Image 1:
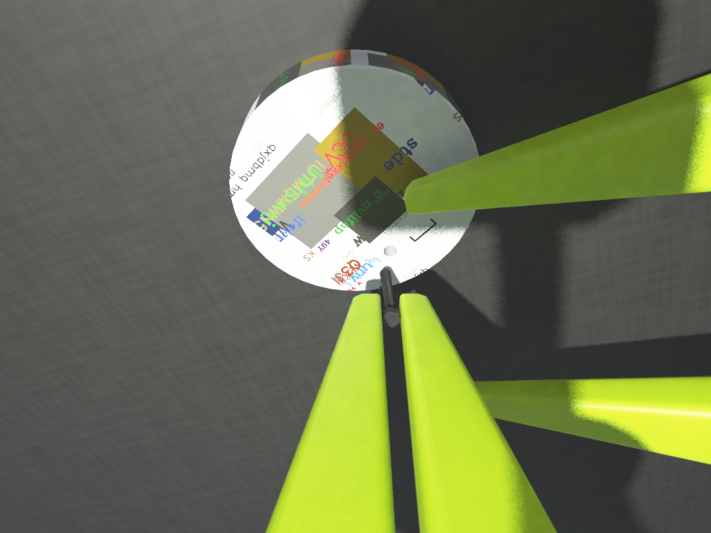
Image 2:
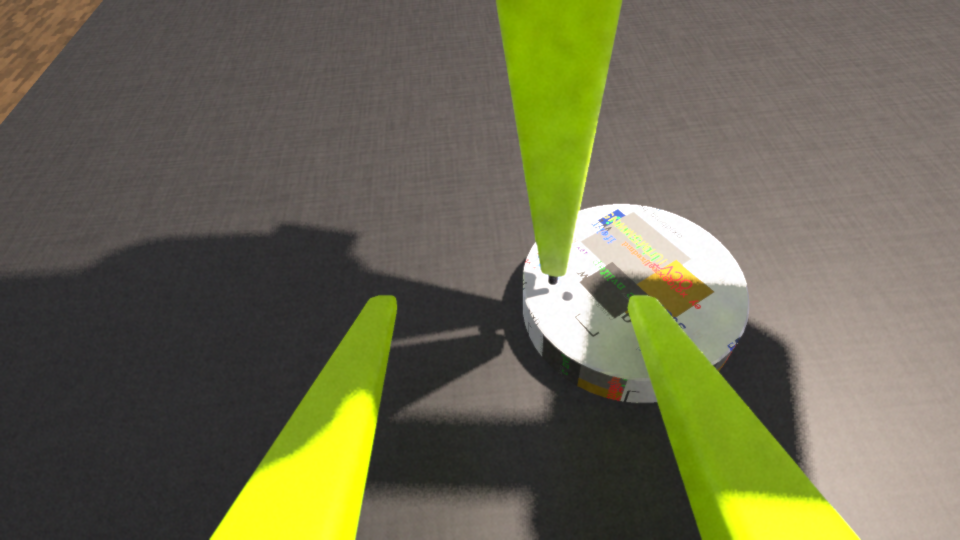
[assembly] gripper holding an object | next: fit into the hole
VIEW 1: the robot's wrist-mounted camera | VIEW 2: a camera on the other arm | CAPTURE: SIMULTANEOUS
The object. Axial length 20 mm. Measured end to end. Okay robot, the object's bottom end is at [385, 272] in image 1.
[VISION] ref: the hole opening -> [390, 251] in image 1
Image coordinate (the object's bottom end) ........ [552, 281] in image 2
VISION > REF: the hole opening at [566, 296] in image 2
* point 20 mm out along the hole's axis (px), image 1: [395, 297]
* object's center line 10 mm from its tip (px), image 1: [388, 295]
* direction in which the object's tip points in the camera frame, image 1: [-0.03, -0.58, 0.82]
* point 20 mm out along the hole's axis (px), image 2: [572, 250]
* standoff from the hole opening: 3.8 mm
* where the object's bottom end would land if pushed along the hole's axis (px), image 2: [552, 289]
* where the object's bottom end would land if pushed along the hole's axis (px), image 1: [384, 264]

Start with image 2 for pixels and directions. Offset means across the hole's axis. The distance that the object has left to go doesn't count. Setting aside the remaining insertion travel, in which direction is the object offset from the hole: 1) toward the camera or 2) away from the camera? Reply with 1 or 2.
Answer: 2

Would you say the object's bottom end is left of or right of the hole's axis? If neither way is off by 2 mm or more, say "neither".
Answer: left

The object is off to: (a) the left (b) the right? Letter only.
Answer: a

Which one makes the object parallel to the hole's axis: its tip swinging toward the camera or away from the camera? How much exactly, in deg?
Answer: toward, 1.0°
